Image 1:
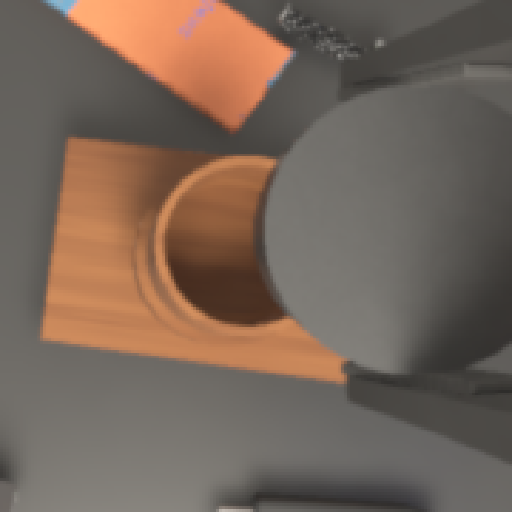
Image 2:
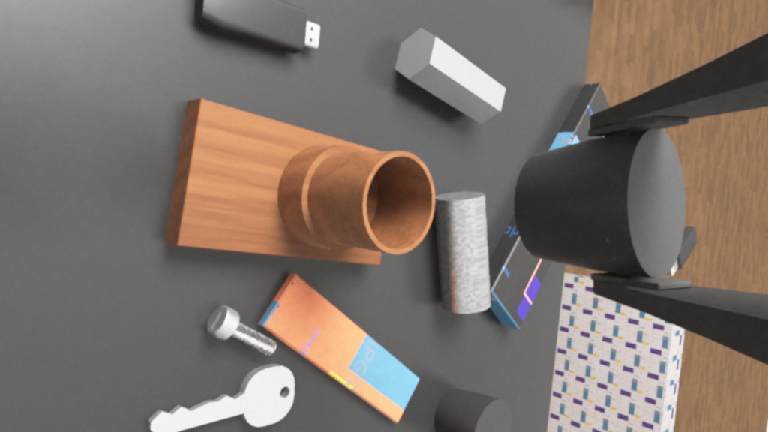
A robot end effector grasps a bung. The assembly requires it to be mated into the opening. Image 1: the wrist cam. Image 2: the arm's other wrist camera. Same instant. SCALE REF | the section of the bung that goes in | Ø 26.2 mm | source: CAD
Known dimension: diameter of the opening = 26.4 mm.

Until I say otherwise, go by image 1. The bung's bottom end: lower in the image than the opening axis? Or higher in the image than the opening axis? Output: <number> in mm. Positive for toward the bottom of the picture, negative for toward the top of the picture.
2.3
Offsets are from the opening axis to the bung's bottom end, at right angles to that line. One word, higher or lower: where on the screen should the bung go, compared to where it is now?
higher
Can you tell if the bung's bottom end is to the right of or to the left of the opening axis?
right
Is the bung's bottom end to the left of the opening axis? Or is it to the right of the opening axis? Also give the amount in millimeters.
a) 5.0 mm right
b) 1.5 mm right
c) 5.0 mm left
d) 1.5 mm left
a
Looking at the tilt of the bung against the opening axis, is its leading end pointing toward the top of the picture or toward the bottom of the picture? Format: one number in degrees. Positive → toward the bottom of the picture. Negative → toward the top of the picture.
-5.0
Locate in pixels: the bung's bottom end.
(352, 231)
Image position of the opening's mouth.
(246, 245)
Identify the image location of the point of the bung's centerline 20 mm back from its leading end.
(402, 230)
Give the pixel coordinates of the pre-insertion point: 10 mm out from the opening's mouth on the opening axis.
(256, 240)
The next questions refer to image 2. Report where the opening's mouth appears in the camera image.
(401, 203)
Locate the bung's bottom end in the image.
(543, 206)
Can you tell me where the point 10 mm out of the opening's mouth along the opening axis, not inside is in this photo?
(427, 205)
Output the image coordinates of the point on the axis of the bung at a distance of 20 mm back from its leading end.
(638, 203)
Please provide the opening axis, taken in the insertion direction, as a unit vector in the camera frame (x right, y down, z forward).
[-0.69, -0.08, 0.72]
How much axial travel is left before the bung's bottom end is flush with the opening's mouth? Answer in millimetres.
47.9 mm
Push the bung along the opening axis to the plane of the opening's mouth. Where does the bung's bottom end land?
(388, 194)
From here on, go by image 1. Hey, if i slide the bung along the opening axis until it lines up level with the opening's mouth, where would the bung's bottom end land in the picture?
(279, 259)
